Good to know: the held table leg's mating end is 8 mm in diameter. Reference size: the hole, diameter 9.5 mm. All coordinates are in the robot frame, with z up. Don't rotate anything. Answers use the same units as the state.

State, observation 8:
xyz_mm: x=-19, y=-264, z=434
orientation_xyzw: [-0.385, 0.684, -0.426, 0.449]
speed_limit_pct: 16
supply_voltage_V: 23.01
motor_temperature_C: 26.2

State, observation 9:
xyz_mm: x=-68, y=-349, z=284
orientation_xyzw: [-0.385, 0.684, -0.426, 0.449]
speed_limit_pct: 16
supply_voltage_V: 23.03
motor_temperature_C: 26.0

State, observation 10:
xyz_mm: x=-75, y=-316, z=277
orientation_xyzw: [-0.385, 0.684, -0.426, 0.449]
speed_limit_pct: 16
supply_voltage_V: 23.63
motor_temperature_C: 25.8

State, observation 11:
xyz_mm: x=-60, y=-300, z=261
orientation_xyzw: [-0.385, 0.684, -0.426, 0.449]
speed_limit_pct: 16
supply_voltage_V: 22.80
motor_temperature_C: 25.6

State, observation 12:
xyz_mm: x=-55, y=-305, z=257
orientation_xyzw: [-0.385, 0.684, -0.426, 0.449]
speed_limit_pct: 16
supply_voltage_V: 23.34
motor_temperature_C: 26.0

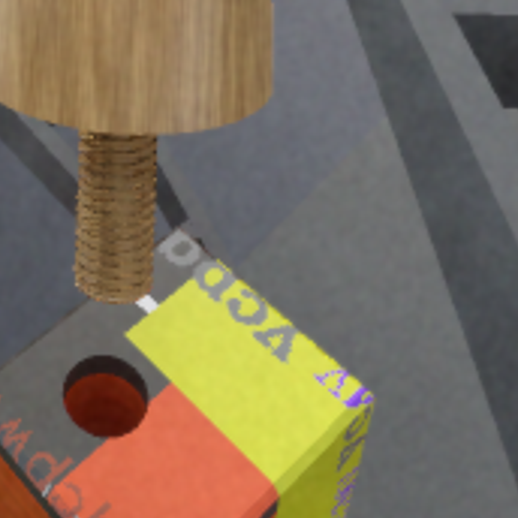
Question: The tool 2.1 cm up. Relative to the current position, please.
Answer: x=0, y=0, z=21
